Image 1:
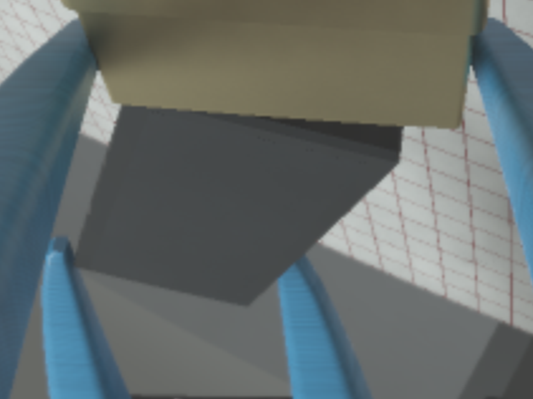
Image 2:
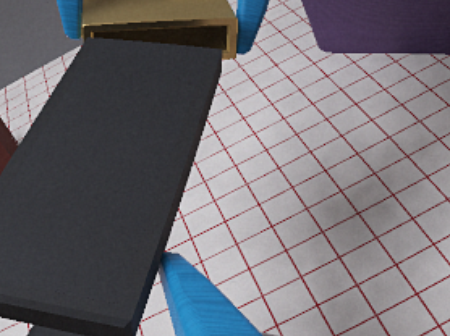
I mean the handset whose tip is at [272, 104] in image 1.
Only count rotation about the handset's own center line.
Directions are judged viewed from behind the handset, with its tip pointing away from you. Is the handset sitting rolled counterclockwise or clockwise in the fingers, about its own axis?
counterclockwise
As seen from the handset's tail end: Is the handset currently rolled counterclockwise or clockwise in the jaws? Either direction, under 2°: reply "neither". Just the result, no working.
counterclockwise
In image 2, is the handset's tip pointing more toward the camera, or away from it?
away
